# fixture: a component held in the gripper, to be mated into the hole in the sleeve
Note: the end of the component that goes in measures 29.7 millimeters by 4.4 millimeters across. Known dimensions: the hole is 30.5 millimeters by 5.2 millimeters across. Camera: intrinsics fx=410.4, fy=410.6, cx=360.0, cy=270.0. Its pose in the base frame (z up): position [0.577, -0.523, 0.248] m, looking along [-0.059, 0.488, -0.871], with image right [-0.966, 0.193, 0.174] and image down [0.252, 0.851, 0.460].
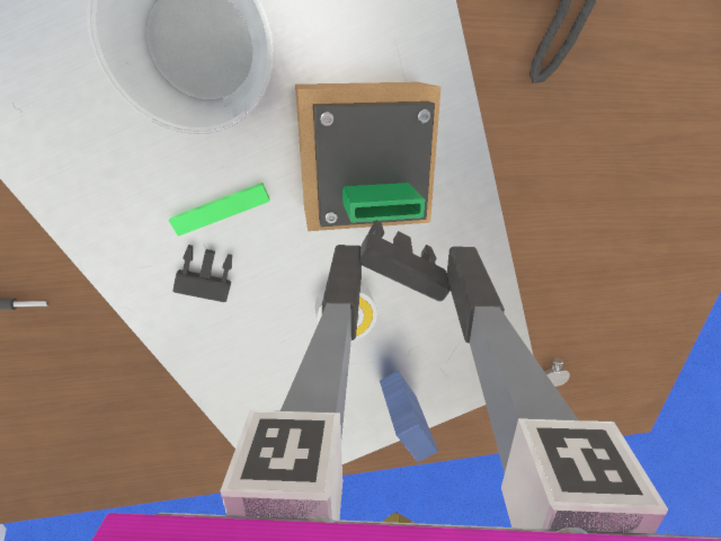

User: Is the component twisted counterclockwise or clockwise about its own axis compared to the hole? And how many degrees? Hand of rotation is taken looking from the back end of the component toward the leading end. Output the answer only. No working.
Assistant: 27° clockwise
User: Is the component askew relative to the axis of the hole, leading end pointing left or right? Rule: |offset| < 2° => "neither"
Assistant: Right
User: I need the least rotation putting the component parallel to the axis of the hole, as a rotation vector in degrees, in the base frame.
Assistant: [-2, -13, 0]
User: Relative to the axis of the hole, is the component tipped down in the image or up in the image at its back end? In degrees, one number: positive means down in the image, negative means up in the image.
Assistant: 1
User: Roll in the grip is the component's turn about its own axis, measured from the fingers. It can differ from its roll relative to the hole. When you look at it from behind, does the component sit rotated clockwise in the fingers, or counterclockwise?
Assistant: clockwise
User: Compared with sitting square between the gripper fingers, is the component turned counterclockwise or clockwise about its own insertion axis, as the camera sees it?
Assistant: Clockwise
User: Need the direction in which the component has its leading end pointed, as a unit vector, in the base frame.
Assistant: [-0.22, 0.03, -0.98]
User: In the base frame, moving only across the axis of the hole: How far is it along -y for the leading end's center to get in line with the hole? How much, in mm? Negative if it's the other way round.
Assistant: 4.6
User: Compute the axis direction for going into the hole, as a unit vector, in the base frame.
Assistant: [0.00, 0.00, -1.00]
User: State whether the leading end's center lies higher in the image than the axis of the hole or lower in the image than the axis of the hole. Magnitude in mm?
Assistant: 4.5 mm lower
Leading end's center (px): [401, 237]
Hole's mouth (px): [388, 210]
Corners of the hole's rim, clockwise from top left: [355, 207], [421, 203], [420, 214], [355, 218]
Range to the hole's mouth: 18.9 cm
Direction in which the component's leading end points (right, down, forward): [0.05, -0.48, 0.88]
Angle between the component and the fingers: 0°
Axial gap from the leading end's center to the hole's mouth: 20.7 mm
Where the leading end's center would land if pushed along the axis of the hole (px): [389, 220]
